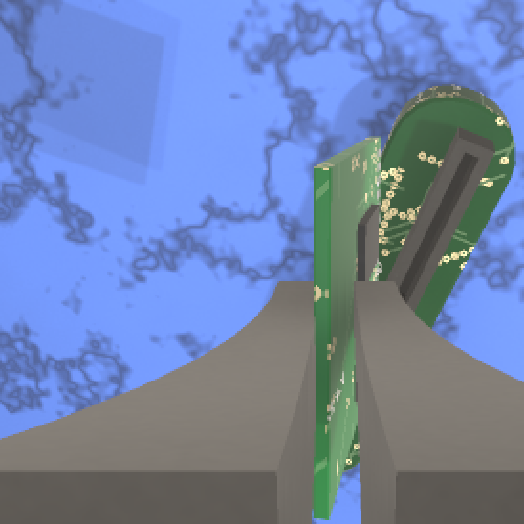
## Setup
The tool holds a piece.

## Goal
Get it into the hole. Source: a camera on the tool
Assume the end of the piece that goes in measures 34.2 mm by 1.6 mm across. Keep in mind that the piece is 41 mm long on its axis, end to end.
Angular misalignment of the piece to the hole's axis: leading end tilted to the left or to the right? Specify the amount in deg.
2° right

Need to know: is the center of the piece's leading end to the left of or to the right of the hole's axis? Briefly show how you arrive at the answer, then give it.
Leading end at [373, 249], hole at [432, 235]
Gap along the axis ≈ 27.2 mm
Pushed straight in, it lands at [389, 185]
Its miss has a component of 50.3 px to the left
Scale that way ≈ 5.25 px/mm
Offset = 50.3 / 5.25 = 9.6 mm
Answer: left

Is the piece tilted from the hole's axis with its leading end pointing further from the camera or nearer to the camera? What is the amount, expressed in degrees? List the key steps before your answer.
Leading end at [373, 249]
30 mm back along its center line: [340, 314]
If it were straight, that would be at [343, 369]
The difference has a component of 49.9 px nearer to the camera
At about 7.62 px/mm, that's 49.9 / 7.62 = 6.5 mm
Its tail end leans asin(6.5 / 30) = 13° that way, so its leading end points further from the camera
Answer: 13° further

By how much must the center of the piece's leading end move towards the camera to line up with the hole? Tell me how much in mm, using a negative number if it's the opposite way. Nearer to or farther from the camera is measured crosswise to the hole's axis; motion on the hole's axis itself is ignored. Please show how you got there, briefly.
Leading end at [373, 249], hole at [432, 235]
Gap along the axis ≈ 27.2 mm
Pushed straight in, it lands at [389, 185]
Its miss has a component of 42.8 px nearer to the camera
Scale that way ≈ 4.79 px/mm
Offset = 42.8 / 4.79 = 8.9 mm
Answer: -8.9

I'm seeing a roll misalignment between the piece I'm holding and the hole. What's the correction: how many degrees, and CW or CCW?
22° CW

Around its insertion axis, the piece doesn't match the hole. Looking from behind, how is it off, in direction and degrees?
Counter-clockwise by 22°
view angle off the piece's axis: 15°
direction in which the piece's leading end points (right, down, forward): [0.17, -0.18, 0.97]
